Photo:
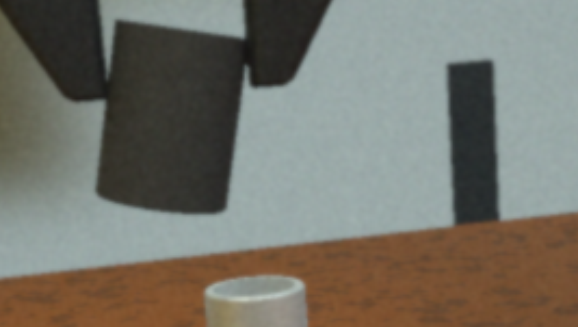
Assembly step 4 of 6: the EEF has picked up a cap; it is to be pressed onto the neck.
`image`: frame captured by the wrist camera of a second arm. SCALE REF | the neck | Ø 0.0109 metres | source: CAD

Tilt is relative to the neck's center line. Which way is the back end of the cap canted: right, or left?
It's canted right.
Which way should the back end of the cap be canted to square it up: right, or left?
It should be canted left.
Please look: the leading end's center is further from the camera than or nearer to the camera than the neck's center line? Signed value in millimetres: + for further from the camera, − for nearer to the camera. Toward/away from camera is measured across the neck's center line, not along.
7.2
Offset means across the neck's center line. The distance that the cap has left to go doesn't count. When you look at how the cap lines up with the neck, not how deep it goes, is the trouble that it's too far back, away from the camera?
Yes
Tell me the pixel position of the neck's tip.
(254, 286)
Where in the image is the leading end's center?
(161, 202)
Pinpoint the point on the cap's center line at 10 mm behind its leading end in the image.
(172, 112)
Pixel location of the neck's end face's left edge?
(203, 291)
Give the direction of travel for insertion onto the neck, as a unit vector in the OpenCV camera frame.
[0.07, 0.98, 0.20]
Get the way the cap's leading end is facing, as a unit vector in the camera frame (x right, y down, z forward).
[-0.14, 0.97, 0.18]
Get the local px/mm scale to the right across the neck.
9.3
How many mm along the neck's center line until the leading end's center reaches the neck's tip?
9.0 mm
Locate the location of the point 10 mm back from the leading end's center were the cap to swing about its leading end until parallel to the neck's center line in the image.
(152, 112)
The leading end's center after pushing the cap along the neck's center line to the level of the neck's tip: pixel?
(168, 280)
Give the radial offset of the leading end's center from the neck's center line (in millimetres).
11.8
